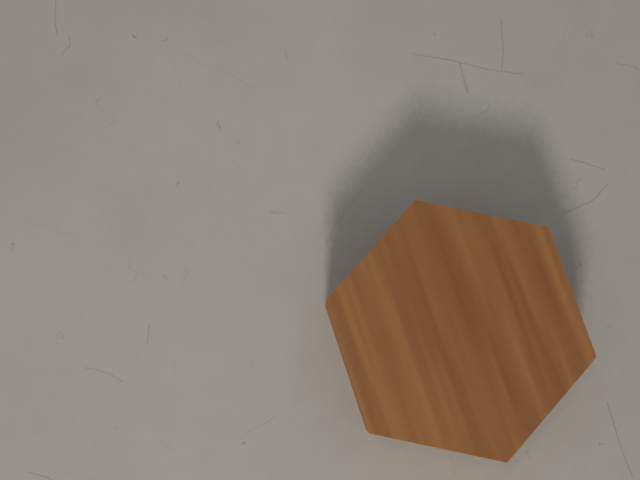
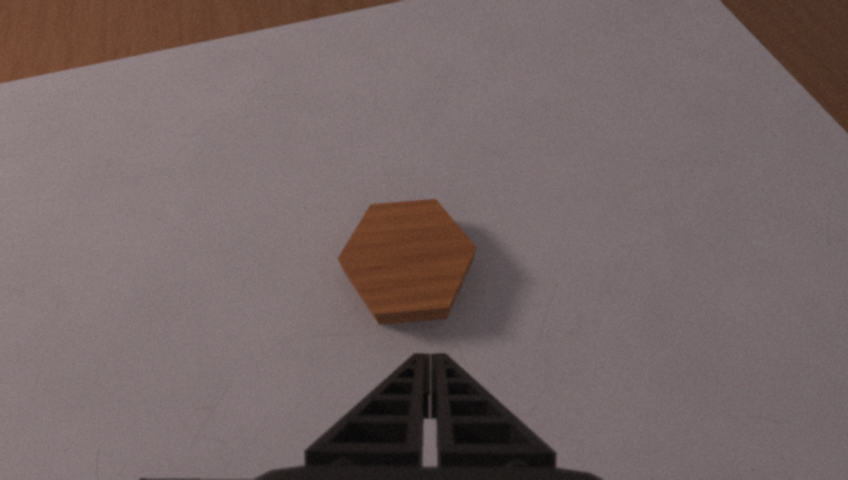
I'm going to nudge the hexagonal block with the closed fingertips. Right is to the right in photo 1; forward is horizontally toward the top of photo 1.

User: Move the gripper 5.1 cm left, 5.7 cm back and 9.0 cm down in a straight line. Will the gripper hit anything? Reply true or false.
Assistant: true
